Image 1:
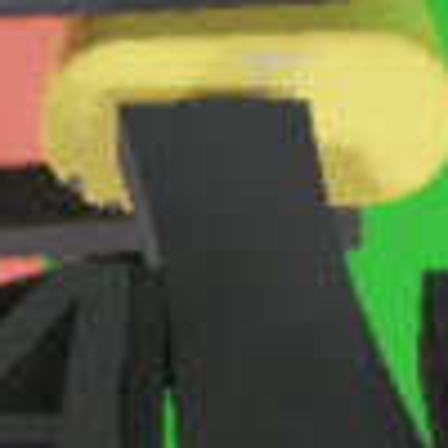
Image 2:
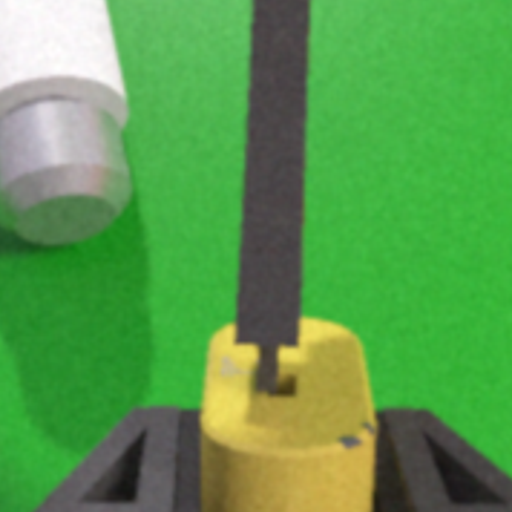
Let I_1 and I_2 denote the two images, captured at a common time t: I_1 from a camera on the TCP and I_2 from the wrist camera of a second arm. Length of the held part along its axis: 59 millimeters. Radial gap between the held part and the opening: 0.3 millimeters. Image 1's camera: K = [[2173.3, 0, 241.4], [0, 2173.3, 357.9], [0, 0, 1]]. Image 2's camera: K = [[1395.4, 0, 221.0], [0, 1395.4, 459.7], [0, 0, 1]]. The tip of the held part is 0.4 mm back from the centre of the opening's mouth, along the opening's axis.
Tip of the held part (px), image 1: (207, 107)
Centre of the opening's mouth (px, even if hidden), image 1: (224, 120)
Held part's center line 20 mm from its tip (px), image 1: (235, 222)
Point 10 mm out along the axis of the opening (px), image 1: (226, 172)
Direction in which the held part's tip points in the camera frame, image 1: [-0.10, -0.45, 0.88]
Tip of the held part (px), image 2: (267, 384)
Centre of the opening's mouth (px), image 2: (281, 383)
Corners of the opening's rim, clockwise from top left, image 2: (267, 370), (295, 371), (296, 396), (267, 395)
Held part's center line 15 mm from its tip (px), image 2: (275, 185)
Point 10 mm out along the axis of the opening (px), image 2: (285, 256)
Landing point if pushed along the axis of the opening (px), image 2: (267, 388)
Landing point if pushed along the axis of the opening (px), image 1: (207, 105)

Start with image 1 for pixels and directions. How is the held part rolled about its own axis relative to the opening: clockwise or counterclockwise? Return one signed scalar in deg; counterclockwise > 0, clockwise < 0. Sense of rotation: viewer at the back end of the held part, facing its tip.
-2

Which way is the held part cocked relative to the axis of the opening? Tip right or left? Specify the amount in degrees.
5° left

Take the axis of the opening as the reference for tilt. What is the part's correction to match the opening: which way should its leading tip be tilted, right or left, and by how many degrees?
Right, 5 degrees

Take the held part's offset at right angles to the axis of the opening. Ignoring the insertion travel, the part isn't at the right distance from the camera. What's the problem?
It's too close to the camera.

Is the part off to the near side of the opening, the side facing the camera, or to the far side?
near

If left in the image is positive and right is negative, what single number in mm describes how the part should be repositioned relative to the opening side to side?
-1.2 mm

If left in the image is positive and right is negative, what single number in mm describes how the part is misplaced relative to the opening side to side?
+1.2 mm

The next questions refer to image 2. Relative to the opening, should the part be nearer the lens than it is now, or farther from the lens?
Farther
